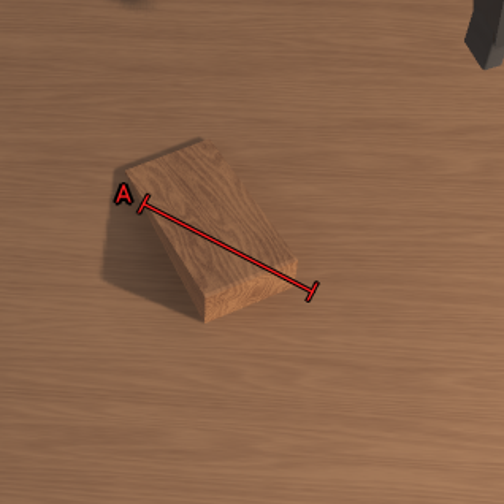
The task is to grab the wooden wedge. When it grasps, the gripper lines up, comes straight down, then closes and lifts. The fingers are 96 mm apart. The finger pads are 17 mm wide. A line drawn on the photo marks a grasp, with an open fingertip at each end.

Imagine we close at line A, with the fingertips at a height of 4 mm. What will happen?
A finger hits the wooden wedge on the way in.
